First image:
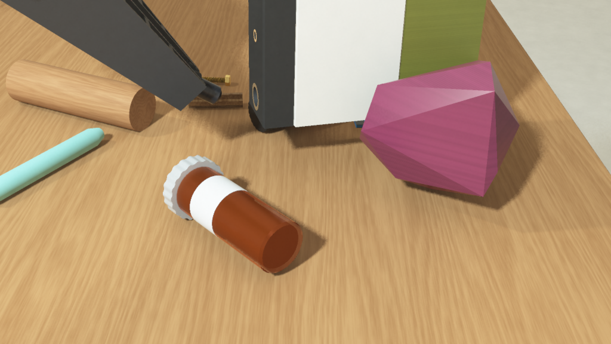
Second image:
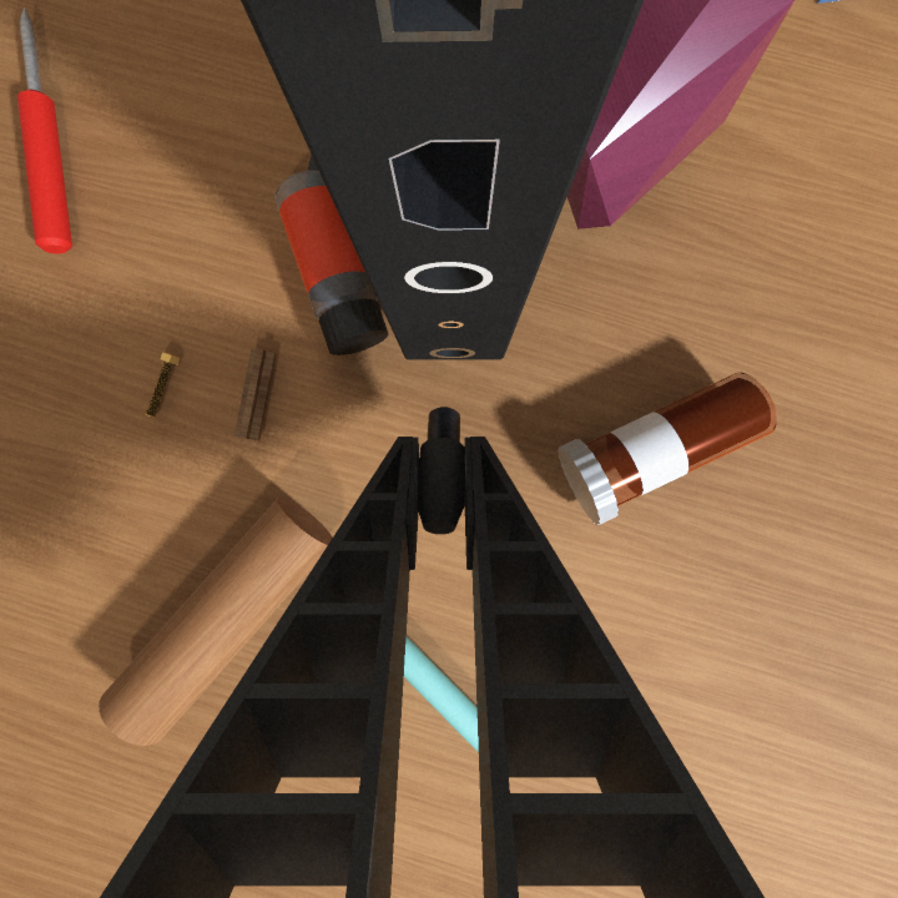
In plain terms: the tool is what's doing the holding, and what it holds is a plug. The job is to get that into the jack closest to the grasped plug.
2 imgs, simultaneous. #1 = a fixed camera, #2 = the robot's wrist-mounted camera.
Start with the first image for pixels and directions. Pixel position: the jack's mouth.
[255, 96]
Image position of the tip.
[218, 96]
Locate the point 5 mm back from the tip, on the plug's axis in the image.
[210, 92]
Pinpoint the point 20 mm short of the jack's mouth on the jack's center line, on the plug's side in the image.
[217, 100]
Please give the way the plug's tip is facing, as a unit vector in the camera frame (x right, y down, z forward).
[0.81, 0.37, 0.45]
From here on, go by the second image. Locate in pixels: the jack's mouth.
[452, 353]
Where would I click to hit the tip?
[444, 413]
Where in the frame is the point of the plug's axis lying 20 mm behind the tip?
[442, 467]
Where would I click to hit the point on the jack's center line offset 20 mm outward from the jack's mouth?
[452, 416]
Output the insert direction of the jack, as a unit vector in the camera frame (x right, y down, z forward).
[0.00, -1.00, 0.04]
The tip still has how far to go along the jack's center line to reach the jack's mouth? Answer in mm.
19.1 mm
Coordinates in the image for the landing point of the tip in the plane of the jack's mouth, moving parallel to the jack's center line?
[444, 352]
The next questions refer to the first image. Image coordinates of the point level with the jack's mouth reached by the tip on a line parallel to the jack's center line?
[254, 93]
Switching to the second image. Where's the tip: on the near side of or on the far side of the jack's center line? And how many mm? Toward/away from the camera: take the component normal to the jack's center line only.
0.8 mm to the near side
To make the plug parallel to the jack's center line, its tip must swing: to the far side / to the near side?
near side
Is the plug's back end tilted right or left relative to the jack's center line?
left
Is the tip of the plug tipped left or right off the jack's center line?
right
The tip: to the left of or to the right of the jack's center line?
left
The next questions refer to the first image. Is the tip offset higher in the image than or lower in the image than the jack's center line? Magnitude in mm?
1.8 mm higher
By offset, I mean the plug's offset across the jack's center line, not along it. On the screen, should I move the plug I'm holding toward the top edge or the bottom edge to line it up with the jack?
bottom
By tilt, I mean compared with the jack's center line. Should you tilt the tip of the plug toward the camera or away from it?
toward
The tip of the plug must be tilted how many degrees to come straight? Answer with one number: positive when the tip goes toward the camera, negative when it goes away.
+12.6°
